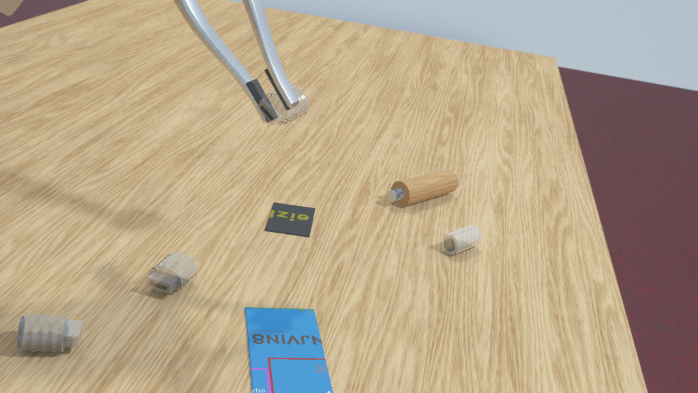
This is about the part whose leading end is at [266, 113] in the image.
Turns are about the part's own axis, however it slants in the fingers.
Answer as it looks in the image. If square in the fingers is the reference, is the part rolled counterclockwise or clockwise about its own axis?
counterclockwise
